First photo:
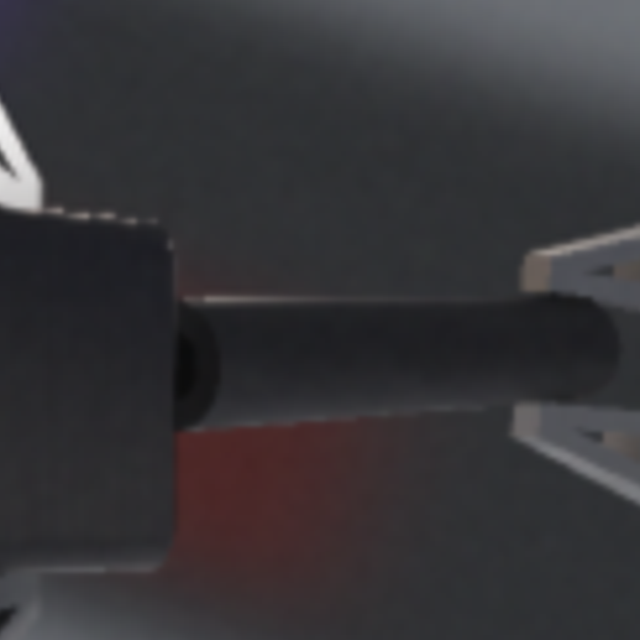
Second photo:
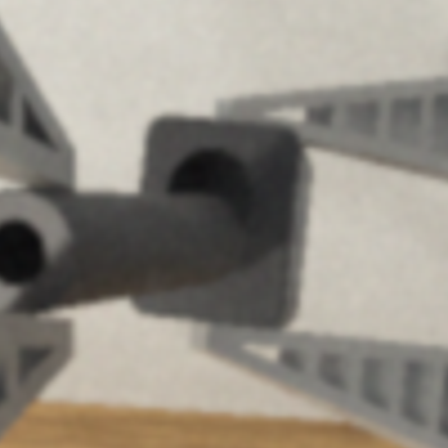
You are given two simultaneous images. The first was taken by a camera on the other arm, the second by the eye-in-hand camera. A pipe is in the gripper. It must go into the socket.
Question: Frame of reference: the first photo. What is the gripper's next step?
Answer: Swing the pipe's back end 5° toward the bottom of the picture and 8° toward the viewer, pivoting on its tip. Move the pipe 8 mm toward the bottom of the picture. Then guide it straight in.

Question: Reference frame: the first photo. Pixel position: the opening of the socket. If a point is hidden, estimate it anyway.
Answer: x=99, y=443

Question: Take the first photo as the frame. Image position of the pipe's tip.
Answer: x=172, y=365

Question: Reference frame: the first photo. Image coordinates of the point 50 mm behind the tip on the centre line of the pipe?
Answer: x=472, y=352

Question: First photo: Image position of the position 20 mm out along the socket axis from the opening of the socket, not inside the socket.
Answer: x=260, y=447

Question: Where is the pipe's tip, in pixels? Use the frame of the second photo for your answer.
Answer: x=201, y=240

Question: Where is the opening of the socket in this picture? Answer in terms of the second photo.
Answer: x=211, y=192

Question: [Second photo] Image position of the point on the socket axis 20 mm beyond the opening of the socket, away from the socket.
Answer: x=194, y=180

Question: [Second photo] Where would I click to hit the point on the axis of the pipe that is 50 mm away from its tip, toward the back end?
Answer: x=91, y=247

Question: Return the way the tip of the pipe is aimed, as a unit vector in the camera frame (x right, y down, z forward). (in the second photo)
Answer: [0.30, -0.10, 0.95]

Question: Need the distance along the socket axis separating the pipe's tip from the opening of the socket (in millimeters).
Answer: 9 mm

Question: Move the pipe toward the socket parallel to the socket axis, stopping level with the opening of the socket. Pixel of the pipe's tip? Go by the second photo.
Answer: x=208, y=243

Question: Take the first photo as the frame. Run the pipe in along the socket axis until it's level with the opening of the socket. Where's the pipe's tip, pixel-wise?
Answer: x=101, y=361
